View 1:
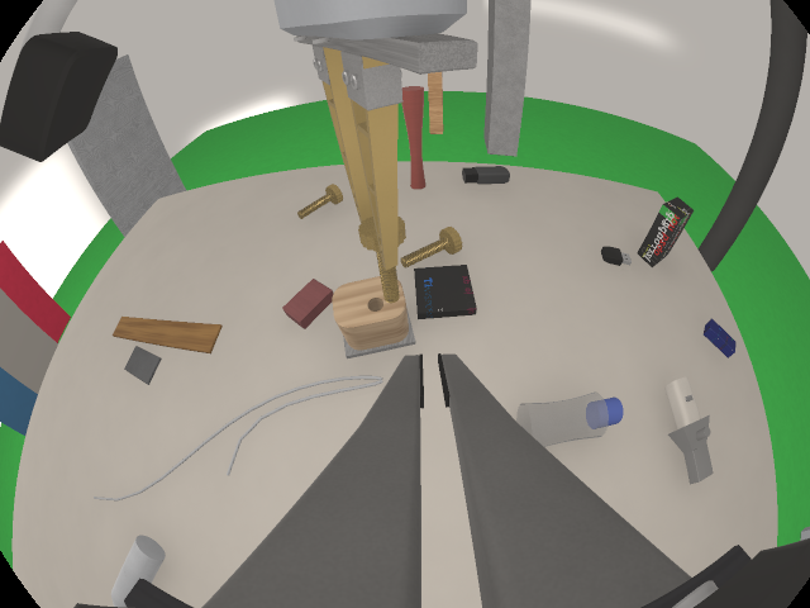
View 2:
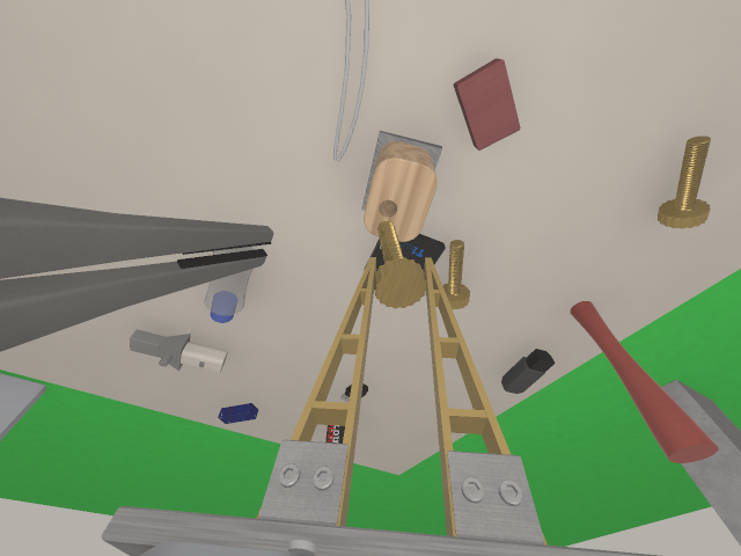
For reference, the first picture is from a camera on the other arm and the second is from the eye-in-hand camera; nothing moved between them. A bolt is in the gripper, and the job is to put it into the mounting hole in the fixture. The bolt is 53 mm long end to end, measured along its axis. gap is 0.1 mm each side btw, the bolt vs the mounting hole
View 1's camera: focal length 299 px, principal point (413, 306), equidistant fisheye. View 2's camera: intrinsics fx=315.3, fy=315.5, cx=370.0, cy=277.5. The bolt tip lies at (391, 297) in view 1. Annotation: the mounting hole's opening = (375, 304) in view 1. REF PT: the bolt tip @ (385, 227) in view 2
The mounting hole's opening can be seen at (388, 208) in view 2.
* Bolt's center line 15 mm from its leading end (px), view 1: (389, 280)
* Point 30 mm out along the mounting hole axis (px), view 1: (367, 275)
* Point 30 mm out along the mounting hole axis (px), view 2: (385, 234)
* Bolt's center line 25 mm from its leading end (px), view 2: (392, 253)
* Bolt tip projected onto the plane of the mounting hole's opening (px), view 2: (386, 226)
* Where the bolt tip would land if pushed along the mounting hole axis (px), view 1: (392, 298)
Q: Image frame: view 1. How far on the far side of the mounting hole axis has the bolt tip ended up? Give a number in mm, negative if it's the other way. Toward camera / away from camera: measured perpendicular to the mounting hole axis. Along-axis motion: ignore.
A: +1.4
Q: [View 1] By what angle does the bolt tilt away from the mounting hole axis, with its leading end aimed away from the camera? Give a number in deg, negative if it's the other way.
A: -11
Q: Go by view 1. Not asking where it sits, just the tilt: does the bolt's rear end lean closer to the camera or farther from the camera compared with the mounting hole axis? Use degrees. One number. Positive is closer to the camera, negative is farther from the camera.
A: -11
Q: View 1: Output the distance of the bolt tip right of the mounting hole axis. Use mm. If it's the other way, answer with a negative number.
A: +10.9
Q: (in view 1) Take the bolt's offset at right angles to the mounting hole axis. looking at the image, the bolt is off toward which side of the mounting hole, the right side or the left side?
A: the right side
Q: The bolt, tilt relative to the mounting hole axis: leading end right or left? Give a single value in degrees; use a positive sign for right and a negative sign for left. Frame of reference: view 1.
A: -2
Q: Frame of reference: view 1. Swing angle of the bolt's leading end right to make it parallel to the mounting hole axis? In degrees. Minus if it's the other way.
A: +2
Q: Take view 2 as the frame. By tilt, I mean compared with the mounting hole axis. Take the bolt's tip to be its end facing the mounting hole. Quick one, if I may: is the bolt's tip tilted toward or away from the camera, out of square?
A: Toward
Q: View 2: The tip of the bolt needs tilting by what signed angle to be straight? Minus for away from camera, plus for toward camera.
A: -4°
